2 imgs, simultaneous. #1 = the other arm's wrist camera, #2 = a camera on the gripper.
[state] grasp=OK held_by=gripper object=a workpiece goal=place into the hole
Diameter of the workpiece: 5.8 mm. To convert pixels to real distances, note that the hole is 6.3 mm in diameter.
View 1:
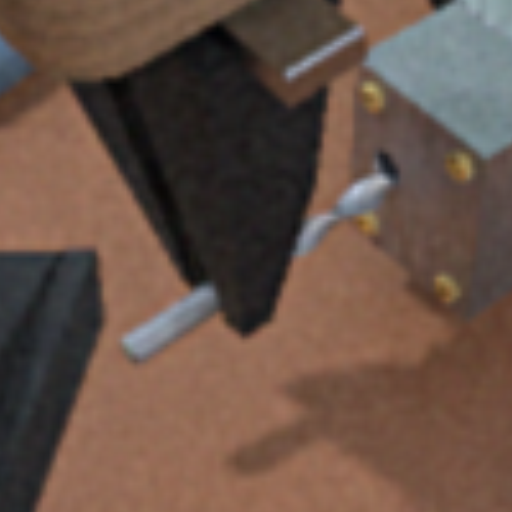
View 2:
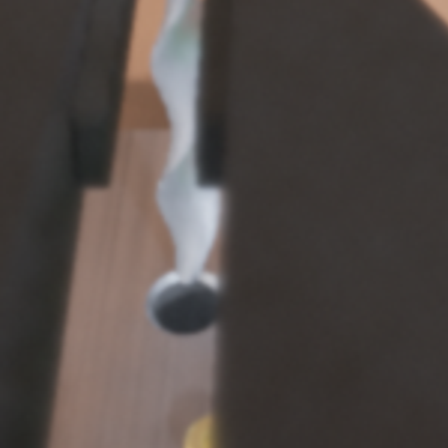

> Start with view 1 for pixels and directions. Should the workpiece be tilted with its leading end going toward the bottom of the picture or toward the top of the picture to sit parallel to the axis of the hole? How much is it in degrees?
2° down
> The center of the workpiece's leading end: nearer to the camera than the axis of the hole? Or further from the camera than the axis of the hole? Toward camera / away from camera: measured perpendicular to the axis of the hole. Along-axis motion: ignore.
Further
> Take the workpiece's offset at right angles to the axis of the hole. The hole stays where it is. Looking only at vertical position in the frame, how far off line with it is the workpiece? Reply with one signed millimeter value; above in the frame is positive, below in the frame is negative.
-2.4 mm
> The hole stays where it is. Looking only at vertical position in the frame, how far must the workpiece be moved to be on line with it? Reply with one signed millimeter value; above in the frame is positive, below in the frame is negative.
+2.4 mm
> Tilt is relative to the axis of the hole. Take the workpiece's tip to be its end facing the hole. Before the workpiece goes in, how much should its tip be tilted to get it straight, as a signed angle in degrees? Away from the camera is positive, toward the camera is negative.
+7°
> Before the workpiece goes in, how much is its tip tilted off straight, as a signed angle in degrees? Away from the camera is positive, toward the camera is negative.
-7°
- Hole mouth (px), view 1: (386, 168)
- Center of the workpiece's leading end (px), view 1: (383, 185)
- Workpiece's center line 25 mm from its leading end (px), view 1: (277, 255)
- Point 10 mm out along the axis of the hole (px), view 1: (345, 192)
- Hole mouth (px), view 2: (186, 302)
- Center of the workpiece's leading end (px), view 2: (190, 262)
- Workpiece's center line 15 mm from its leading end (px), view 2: (185, 132)
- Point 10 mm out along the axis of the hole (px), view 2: (177, 226)
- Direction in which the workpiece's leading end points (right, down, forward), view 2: [0.00, 0.88, 0.48]
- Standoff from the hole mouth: 0.5 mm
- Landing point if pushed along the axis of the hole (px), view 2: (190, 266)
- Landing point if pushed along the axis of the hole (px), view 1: (385, 184)
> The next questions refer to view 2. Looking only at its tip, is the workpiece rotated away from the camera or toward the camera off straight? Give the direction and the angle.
Toward the camera, 6°
